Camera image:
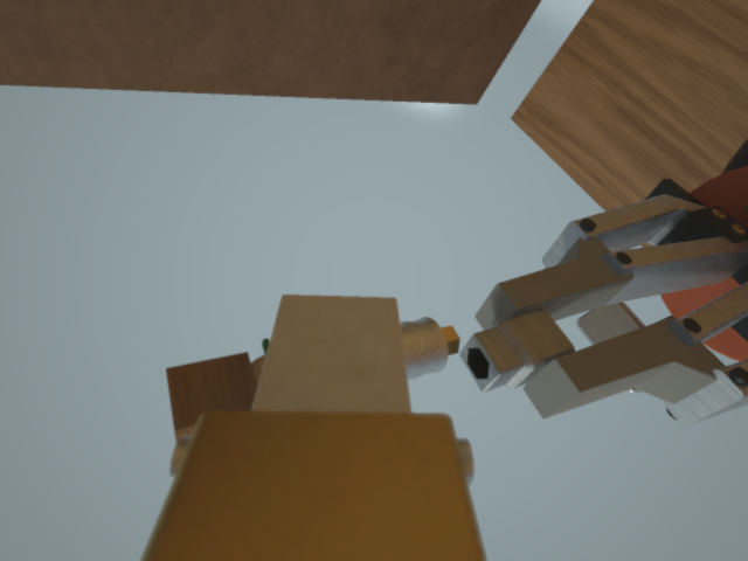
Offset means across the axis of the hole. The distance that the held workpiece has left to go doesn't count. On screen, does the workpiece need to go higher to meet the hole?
No
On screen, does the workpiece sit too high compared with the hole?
Yes
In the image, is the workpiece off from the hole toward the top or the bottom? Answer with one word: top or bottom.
top
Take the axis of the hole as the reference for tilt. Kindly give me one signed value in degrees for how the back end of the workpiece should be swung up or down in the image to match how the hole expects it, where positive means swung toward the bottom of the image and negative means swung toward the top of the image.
+2°
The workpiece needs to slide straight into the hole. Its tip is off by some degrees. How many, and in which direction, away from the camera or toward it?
4 degrees, away from the camera.
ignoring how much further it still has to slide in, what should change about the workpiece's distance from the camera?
make it closer
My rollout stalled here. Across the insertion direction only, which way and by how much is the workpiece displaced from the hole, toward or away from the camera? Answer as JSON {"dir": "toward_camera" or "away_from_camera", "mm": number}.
{"dir": "away_from_camera", "mm": 2}
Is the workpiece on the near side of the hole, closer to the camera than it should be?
No
